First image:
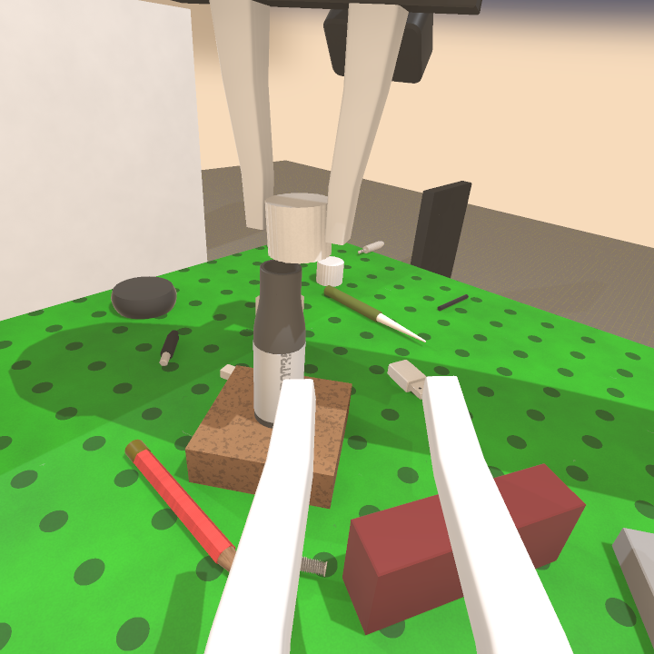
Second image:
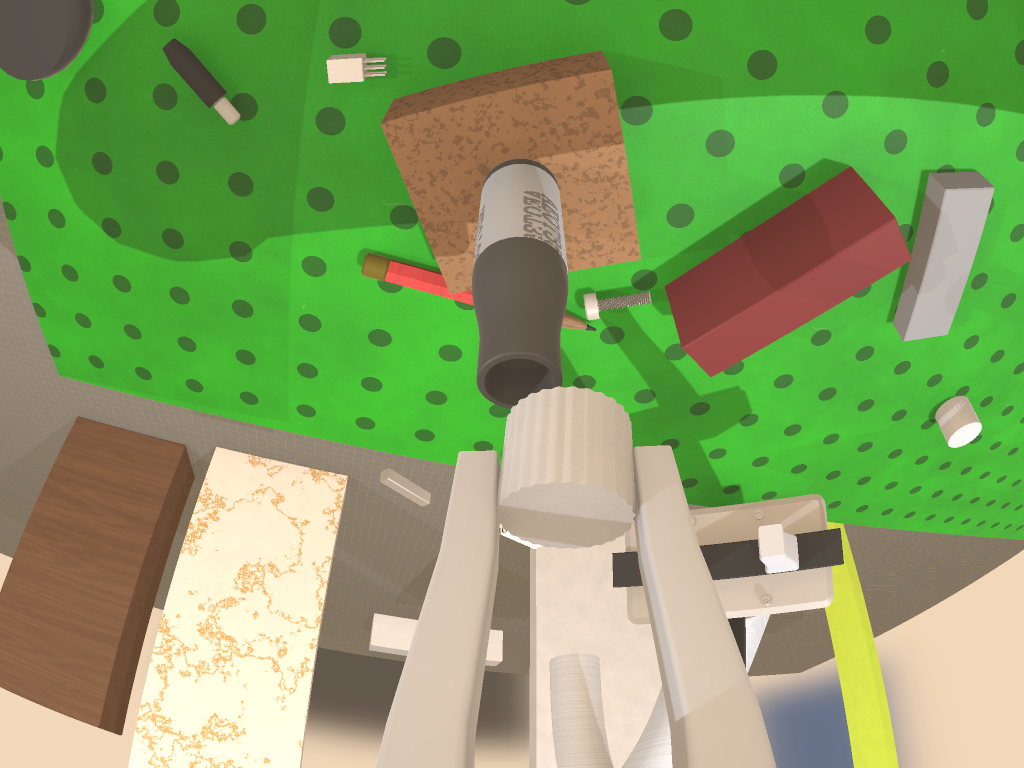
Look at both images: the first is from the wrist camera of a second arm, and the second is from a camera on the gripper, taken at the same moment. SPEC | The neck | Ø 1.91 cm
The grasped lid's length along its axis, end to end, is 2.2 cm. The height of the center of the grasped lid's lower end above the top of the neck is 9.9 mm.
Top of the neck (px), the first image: (281, 266)
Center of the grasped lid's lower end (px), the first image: (299, 252)
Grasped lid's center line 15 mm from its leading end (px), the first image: (298, 217)
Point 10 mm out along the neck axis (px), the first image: (281, 245)
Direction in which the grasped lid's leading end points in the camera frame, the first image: [0.00, 0.88, 0.48]
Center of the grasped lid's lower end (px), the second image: (568, 428)
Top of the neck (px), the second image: (519, 383)
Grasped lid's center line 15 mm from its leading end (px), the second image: (566, 487)
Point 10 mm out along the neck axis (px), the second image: (519, 418)
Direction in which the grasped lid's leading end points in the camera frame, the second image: [0.09, -0.74, 0.66]
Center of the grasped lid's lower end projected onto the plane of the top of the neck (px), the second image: (566, 393)
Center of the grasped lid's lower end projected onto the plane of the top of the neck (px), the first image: (299, 274)

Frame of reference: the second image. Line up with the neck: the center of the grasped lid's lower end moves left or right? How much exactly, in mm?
10.5 mm left

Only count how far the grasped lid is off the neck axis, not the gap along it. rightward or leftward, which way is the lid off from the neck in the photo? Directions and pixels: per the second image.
rightward

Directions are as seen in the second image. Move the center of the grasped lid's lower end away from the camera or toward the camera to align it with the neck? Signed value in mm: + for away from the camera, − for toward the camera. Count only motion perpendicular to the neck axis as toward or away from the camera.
-3.8

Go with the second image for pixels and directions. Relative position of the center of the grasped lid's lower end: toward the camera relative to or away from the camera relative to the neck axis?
Away

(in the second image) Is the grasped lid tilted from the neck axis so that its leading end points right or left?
Right

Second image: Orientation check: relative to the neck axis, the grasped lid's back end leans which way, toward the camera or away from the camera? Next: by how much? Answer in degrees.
0 deg

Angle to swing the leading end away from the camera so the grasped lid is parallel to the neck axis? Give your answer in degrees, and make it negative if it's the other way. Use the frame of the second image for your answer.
0
